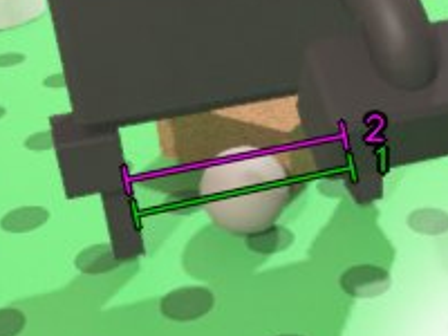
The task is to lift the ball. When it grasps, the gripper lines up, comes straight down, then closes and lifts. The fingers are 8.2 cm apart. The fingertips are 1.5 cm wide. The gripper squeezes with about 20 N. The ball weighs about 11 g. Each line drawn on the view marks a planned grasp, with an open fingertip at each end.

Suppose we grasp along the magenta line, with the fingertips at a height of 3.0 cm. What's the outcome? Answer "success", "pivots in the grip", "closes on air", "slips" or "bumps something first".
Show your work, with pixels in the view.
Open fingertips: (126, 180) and (344, 135)
Way in: clear.
The fingers overlap it by 0.3 cm from their tips.
They meet a corner or a slope.
That's too steep for friction to hold.
Answer: slips
